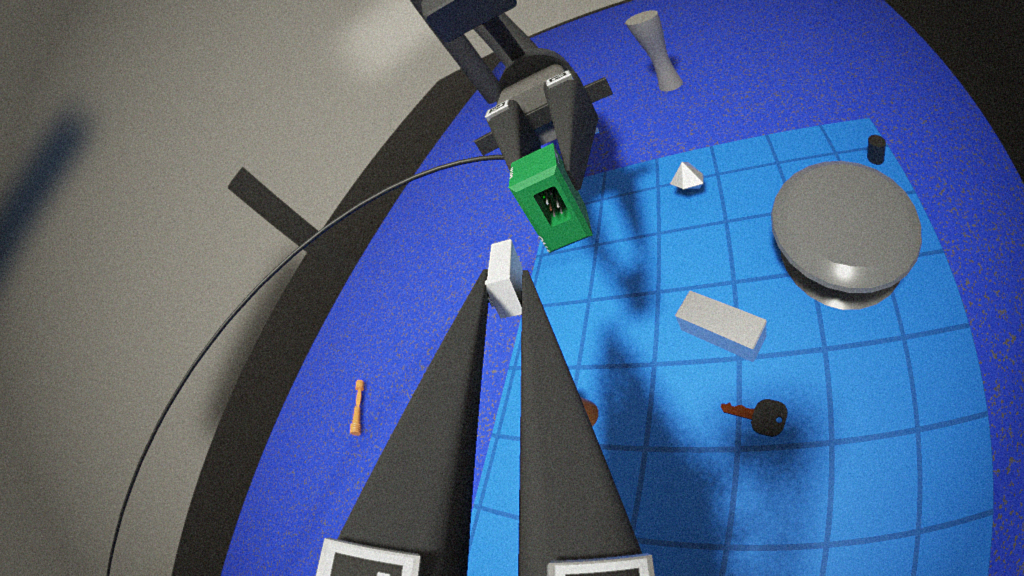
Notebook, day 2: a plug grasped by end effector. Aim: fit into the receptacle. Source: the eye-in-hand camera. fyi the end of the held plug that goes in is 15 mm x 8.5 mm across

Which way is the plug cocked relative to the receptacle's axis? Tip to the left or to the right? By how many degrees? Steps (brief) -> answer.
Tip at [507, 256]
20 mm back along its center line: [505, 287]
If it were straight, that would be at [504, 289]
The difference has a component of 1.0 px to the right
At about 2.75 px/mm, that's 1.0 / 2.75 = 0.4 mm
Its back end leans asin(0.4 / 20) = 1° that way, so its tip points to the left
Answer: Left, 1°
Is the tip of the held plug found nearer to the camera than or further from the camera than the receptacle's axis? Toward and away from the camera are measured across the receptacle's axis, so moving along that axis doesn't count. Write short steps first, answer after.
Tip at [507, 256], receptacle at [553, 207]
Gap along the axis ≈ 0.5 mm
Pushed straight in, it lands at [507, 255]
Its miss has a component of 49.5 px further from the camera
Scale that way ≈ 2.17 px/mm
Offset = 49.5 / 2.17 = 22.8 mm
Answer: Further
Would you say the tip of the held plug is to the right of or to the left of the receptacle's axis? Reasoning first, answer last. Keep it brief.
Tip at [507, 256], receptacle at [553, 207]
Gap along the axis ≈ 0.5 mm
Pushed straight in, it lands at [507, 255]
Its miss has a component of 45.2 px to the left
Scale that way ≈ 2.58 px/mm
Offset = 45.2 / 2.58 = 17.5 mm
Answer: Left
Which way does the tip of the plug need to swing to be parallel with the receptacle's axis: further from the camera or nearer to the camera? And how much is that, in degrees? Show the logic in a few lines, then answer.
Tip at [507, 256]
20 mm back along its center line: [505, 287]
If it were straight, that would be at [504, 289]
The difference has a component of 1.8 px nearer to the camera
At about 2.09 px/mm, that's 1.8 / 2.09 = 0.9 mm
Its back end leans asin(0.9 / 20) = 3° that way, so its tip points further from the camera
Answer: Nearer, 3°
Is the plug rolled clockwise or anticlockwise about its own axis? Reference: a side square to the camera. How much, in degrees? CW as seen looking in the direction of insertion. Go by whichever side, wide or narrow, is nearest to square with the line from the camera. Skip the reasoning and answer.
Anticlockwise, 22°
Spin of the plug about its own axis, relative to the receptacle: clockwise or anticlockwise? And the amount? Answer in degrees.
Clockwise, 11°
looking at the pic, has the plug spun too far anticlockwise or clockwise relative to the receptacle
clockwise
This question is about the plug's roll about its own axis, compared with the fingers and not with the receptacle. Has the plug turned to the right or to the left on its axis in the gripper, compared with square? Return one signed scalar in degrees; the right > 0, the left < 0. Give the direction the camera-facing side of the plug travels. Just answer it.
-19
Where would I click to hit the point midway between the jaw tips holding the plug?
[505, 280]
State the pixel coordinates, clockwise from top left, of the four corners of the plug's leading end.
[490, 244], [511, 238], [522, 268], [503, 273]
